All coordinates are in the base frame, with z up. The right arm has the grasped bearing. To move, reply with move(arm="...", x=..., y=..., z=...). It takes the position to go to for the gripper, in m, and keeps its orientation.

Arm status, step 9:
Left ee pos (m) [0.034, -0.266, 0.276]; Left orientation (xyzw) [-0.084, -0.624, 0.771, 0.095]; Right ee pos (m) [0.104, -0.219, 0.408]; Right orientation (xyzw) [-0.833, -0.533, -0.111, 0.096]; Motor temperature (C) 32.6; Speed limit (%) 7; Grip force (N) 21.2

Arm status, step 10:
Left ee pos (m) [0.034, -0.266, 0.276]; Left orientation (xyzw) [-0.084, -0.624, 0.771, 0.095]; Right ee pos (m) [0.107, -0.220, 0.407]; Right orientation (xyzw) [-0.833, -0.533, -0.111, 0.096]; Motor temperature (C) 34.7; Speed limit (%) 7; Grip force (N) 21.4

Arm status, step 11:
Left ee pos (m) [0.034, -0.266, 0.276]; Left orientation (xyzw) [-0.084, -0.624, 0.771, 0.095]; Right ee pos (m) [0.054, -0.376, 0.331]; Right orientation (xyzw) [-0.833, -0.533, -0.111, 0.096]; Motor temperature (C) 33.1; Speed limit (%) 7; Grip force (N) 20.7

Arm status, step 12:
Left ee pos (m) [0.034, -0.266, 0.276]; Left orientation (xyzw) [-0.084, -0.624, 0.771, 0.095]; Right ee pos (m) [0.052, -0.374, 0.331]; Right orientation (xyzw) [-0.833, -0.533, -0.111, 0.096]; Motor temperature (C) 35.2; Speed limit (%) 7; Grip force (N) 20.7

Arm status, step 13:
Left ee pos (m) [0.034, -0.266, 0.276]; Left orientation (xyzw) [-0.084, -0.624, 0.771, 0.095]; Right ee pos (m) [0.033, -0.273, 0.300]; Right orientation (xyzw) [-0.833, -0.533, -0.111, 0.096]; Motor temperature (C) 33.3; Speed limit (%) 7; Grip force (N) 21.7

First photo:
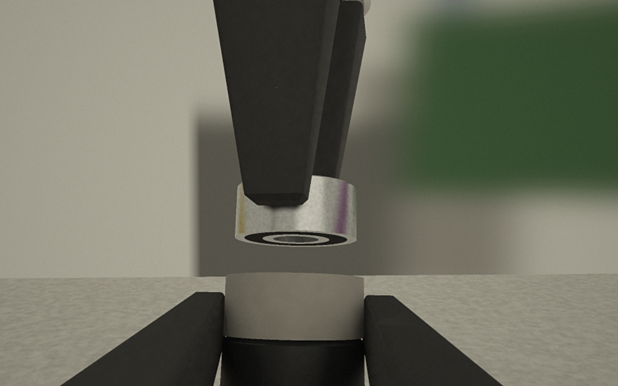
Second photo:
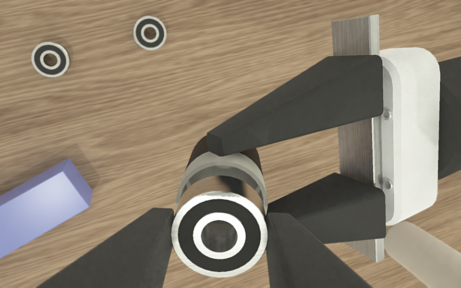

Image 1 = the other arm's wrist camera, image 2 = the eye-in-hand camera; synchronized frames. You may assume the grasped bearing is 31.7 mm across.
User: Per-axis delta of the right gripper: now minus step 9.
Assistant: [-0.071, -0.054, -0.108]
